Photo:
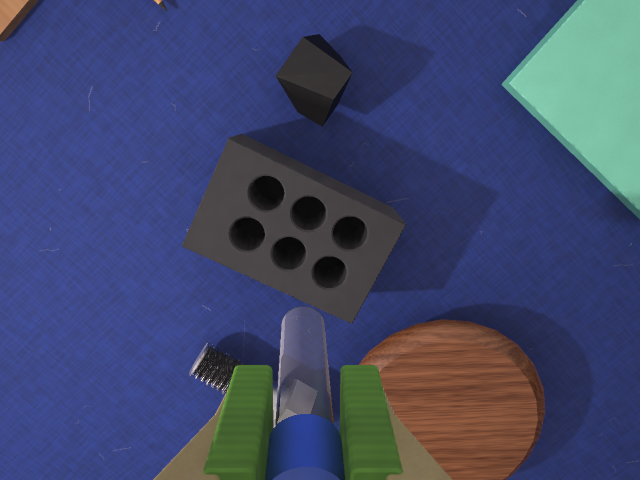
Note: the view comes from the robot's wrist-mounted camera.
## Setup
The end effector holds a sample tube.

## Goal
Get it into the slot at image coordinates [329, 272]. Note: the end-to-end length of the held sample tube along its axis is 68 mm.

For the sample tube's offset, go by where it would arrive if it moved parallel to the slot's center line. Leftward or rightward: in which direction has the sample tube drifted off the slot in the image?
Leftward

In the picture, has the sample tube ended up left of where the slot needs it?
Yes

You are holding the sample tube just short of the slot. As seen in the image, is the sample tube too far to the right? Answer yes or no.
No

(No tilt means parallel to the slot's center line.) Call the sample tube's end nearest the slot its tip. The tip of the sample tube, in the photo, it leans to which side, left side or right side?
left

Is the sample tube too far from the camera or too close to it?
Too close to the camera, by 4.9 mm.

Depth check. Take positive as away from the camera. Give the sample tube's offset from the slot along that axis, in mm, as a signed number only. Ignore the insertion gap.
-4.9

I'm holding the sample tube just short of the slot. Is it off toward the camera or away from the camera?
It's off toward the camera.

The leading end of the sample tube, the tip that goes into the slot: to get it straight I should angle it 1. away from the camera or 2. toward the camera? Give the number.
1

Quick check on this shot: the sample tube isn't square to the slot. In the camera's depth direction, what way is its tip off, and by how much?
Toward the camera, 6°

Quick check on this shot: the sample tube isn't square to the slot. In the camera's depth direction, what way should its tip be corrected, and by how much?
Away from the camera, 6°
